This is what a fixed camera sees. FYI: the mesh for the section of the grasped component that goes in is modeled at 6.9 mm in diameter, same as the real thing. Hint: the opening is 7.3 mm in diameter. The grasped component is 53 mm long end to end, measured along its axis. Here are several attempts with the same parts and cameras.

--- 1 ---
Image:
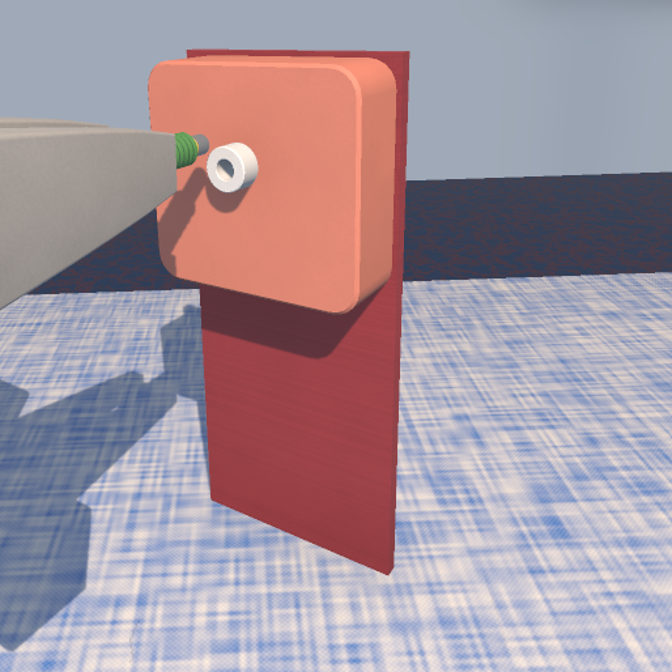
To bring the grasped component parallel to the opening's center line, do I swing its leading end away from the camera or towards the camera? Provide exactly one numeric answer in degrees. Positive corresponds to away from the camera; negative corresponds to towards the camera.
0

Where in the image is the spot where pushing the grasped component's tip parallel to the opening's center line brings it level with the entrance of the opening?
(207, 142)

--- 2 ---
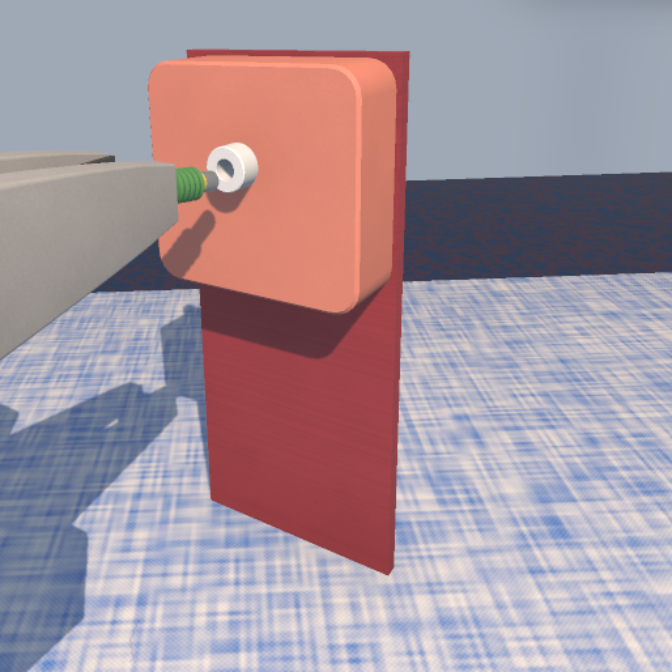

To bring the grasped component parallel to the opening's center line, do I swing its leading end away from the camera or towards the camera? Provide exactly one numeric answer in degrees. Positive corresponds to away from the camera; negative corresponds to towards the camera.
+3

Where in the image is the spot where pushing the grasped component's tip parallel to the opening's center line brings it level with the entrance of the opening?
(223, 176)

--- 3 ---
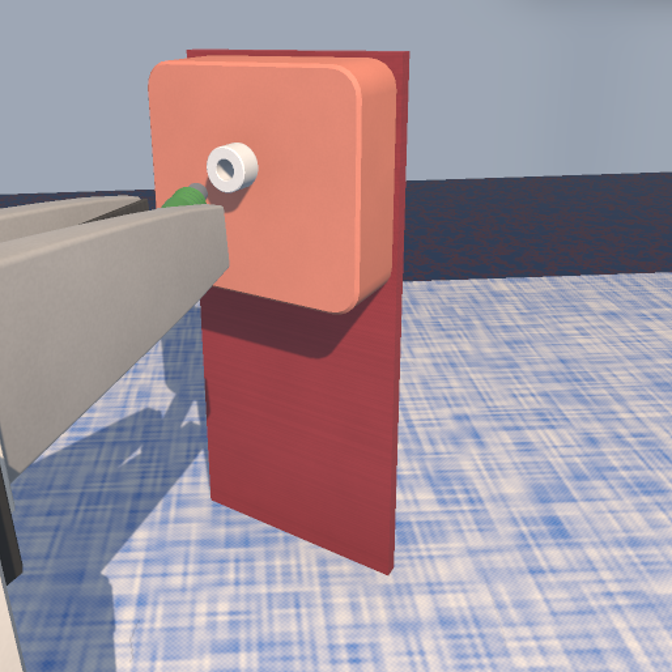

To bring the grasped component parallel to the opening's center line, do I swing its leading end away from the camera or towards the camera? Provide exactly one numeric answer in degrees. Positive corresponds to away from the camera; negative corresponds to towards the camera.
-18

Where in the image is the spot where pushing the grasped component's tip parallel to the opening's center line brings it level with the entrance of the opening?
(227, 181)

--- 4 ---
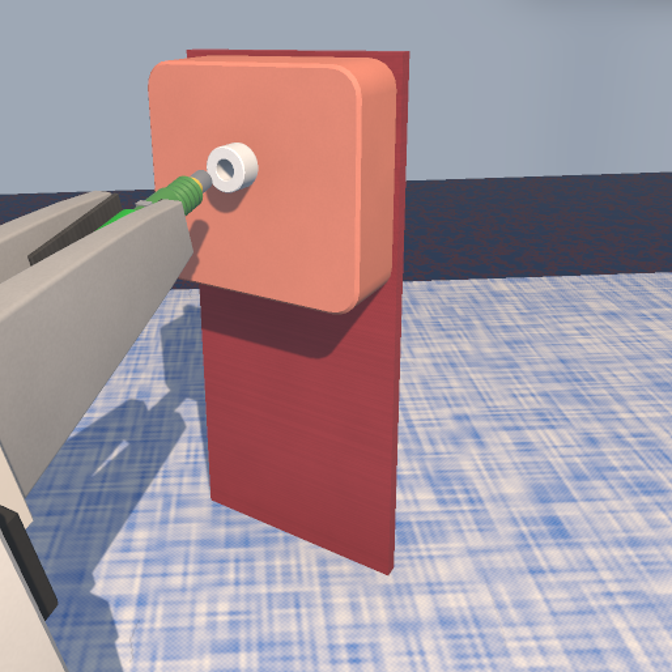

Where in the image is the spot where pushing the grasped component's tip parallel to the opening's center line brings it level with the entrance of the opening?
(221, 172)

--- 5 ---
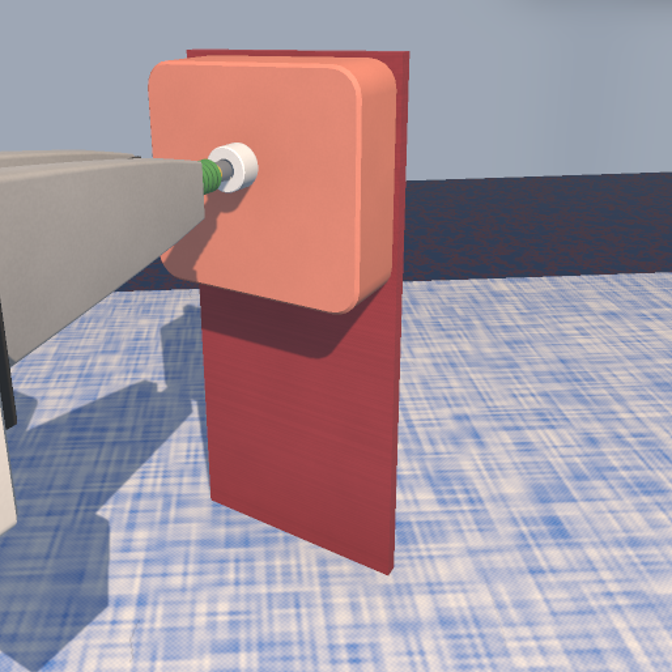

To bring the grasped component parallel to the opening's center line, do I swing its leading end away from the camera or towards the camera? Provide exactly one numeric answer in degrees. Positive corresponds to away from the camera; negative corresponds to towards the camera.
0

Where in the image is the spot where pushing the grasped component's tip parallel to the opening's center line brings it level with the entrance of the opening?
(224, 170)

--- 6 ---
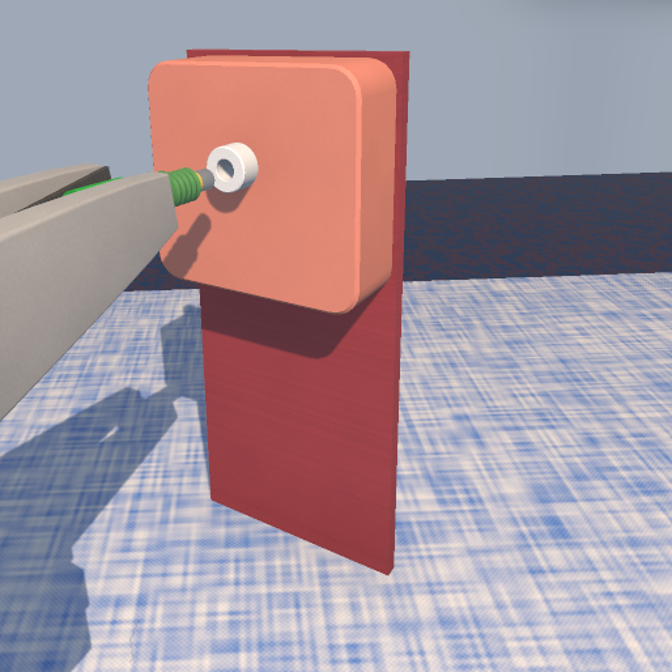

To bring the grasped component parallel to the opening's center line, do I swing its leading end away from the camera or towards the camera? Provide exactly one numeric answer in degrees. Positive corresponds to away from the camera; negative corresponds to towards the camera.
+4

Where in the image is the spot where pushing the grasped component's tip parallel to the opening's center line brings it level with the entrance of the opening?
(222, 173)

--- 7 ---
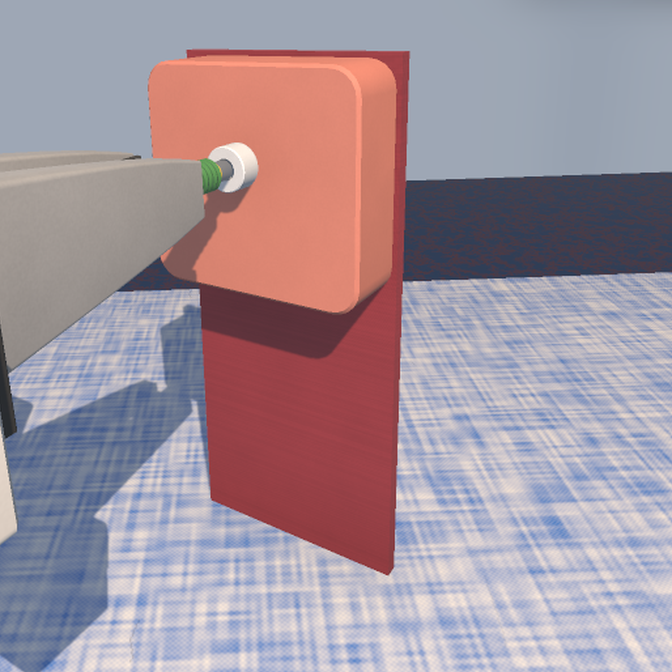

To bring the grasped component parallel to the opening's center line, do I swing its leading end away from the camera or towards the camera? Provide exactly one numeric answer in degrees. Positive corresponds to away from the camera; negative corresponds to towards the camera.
0

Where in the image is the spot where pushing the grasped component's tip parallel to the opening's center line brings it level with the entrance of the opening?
(224, 169)

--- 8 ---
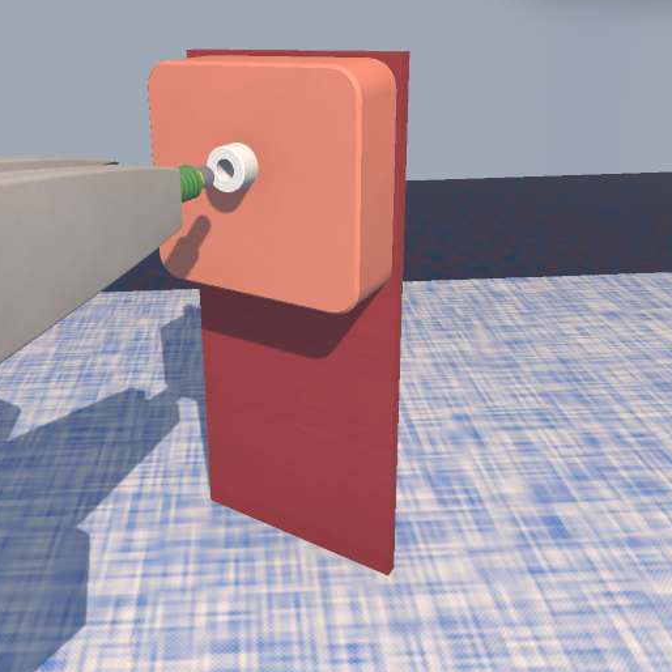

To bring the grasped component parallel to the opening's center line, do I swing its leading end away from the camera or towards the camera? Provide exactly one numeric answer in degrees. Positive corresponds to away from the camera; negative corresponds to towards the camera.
0

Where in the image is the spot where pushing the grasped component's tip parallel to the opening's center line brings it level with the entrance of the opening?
(224, 170)
